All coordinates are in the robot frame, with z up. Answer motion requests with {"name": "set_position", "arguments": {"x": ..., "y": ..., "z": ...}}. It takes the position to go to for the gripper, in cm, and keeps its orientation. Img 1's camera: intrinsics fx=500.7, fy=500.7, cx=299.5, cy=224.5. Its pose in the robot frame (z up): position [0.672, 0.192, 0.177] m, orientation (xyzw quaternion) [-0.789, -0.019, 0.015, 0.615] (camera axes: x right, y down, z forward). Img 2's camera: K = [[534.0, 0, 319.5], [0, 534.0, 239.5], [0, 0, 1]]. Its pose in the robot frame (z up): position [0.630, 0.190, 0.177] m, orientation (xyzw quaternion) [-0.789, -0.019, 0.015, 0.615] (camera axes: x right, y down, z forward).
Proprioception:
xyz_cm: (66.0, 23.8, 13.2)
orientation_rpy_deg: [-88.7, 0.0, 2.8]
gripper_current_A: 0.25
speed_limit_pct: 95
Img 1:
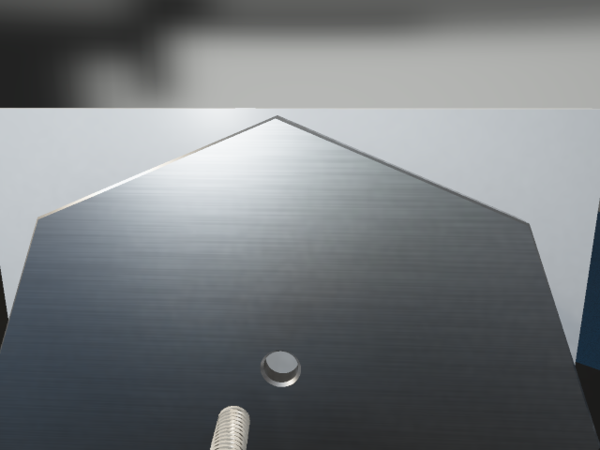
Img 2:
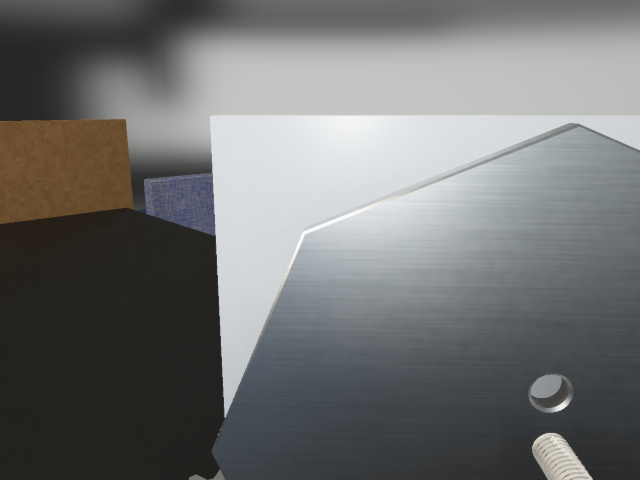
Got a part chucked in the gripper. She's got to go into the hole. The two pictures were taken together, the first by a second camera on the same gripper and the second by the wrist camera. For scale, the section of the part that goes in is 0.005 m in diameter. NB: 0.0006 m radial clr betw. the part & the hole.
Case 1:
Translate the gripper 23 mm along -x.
{"name": "set_position", "arguments": {"x": 63.7, "y": 23.8, "z": 13.2}}
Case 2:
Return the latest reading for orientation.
[-88.7, 0.0, 2.8]
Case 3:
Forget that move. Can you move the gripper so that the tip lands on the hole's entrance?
{"name": "set_position", "arguments": {"x": 66.6, "y": 25.3, "z": 13.2}}
